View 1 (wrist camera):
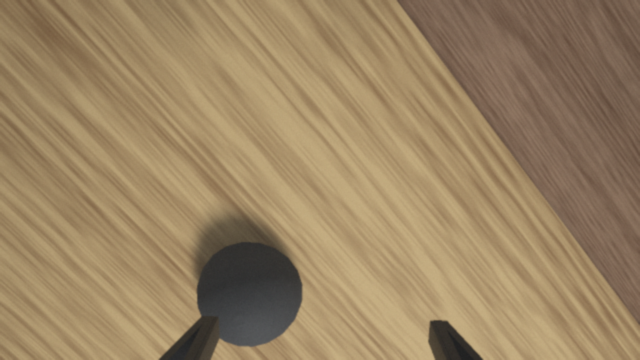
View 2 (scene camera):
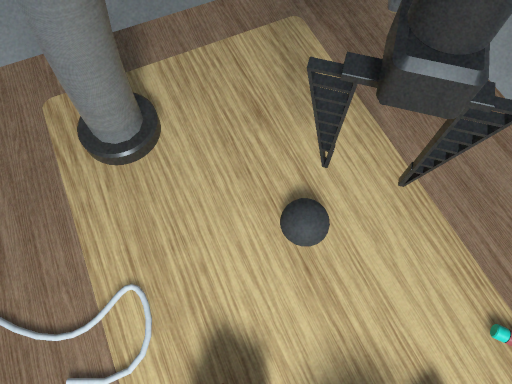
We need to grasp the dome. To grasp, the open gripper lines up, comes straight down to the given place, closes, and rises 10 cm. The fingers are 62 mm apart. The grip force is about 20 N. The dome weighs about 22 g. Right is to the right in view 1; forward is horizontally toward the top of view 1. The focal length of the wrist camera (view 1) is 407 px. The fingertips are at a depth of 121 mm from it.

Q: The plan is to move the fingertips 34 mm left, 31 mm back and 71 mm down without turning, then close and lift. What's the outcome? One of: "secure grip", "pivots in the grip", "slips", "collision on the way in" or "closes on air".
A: secure grip
